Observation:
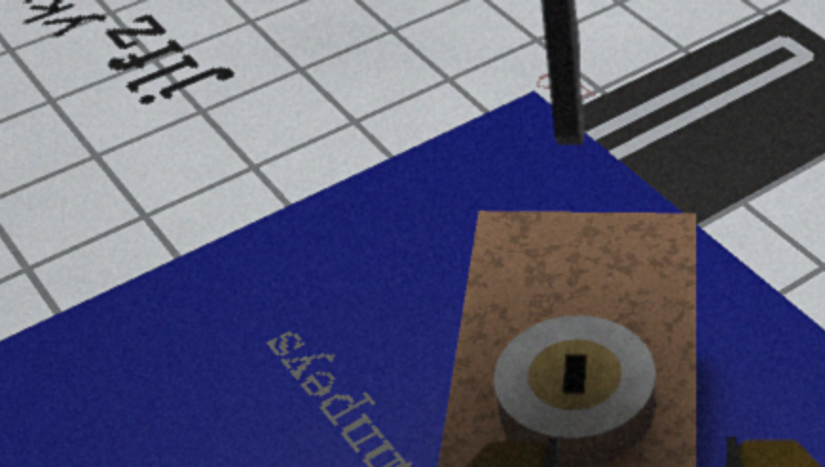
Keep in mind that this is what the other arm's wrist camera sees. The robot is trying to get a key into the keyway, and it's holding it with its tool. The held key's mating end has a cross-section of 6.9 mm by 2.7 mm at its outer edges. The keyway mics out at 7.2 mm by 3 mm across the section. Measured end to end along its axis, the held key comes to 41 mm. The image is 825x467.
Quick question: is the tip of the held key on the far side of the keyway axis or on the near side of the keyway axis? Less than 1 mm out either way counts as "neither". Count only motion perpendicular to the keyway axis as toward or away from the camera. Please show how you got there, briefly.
Leading end at (571, 139), keyway at (574, 374)
Gap along the axis ≈ 42.3 mm
Pushed straight in, it lands at (590, 395)
Its miss has a component of 23.0 px to the near side
Scale that way ≈ 5.59 px/mm
Offset = 23.0 / 5.59 = 4.1 mm
Answer: Near side

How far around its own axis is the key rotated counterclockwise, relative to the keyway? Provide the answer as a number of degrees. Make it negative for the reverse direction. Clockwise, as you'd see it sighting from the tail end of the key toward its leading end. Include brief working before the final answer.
Across its leading end, its midline runs from (558, 139) to (583, 139)
Matched to the keyway, that would run from (558, 139) to (583, 139)
So it's rolled about 0°
Answer: 0

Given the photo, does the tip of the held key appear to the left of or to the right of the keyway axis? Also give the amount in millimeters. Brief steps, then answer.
Leading end at (571, 139), keyway at (574, 374)
Gap along the axis ≈ 42.3 mm
Pushed straight in, it lands at (590, 395)
Its miss has a component of 13.7 px right
Scale that way ≈ 7.39 px/mm
Offset = 13.7 / 7.39 = 1.9 mm
Answer: Right, 1.9 mm

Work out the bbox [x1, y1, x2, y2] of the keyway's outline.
[561, 354, 587, 394]

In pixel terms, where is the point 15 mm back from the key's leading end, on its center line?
(560, 12)

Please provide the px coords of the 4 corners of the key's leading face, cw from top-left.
(559, 133), (584, 133), (583, 145), (558, 145)

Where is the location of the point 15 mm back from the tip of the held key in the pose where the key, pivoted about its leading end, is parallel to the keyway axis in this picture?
(561, 13)

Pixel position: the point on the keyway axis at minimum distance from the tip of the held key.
(552, 116)
